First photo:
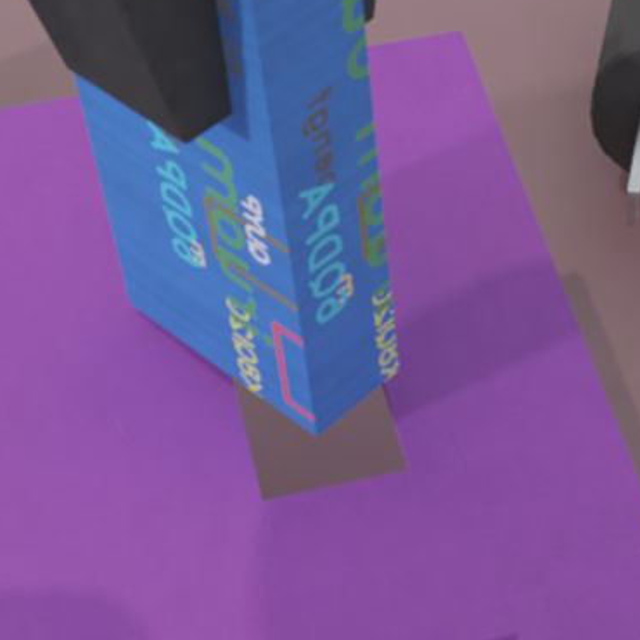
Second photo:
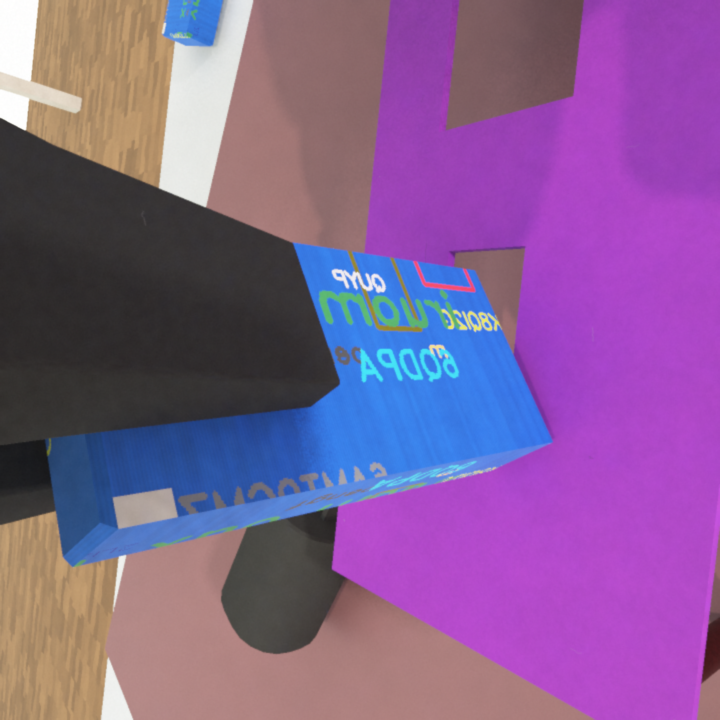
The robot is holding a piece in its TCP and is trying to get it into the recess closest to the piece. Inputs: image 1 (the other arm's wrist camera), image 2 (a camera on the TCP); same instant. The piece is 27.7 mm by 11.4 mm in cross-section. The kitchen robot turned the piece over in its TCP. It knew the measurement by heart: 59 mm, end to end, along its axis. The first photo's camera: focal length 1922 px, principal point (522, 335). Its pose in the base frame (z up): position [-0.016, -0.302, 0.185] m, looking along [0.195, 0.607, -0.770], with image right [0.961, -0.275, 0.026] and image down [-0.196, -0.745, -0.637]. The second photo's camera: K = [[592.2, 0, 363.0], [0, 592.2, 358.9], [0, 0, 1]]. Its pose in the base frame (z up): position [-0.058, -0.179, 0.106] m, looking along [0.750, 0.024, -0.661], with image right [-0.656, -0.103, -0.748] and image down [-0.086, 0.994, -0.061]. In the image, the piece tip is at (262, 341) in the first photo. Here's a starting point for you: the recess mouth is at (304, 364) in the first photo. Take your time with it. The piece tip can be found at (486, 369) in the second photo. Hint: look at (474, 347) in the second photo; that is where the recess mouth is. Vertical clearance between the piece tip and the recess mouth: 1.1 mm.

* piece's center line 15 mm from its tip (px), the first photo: (244, 235)
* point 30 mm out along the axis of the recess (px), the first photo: (283, 155)
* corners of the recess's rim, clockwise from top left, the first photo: (206, 268), (341, 242), (410, 469), (262, 501)
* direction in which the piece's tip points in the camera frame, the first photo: [0.02, 0.68, 0.73]
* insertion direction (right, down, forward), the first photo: [-0.03, 0.64, 0.77]
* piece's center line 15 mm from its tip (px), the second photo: (418, 371)
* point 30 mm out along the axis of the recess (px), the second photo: (320, 329)
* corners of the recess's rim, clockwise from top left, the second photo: (448, 251), (525, 245), (502, 455), (429, 437)
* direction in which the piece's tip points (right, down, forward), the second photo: [0.74, -0.01, 0.68]
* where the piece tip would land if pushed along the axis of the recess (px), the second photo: (490, 369)
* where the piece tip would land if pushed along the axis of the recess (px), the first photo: (263, 348)
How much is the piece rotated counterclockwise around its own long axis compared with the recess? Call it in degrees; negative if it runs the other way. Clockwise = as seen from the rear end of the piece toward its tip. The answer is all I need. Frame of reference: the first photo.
32.5
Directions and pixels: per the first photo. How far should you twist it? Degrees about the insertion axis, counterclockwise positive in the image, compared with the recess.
-32.5
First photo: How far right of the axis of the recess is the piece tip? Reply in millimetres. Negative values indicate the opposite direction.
-4
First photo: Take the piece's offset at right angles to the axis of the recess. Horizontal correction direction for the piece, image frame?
right
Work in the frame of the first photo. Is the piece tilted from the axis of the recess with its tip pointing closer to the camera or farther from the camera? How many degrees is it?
3.7 degrees closer
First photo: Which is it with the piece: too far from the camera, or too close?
Too far from the camera, 3 mm.
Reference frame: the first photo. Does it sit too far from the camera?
Yes.
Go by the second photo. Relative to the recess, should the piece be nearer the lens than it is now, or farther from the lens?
Farther
